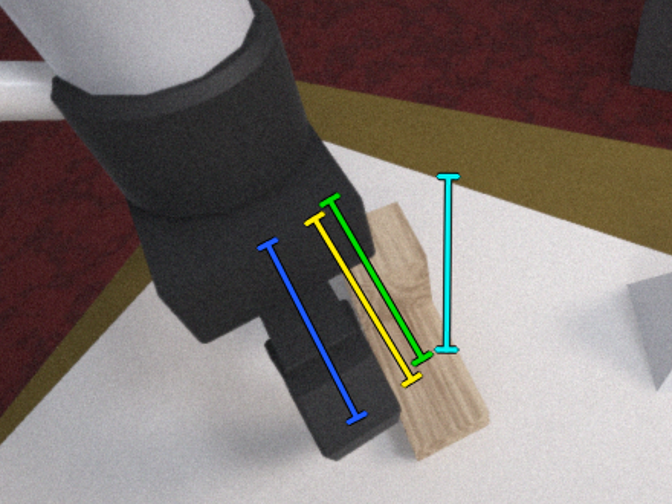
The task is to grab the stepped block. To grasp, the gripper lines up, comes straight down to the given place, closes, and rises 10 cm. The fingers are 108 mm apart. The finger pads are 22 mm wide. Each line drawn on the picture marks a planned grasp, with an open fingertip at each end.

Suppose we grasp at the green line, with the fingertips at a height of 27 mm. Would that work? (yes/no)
yes
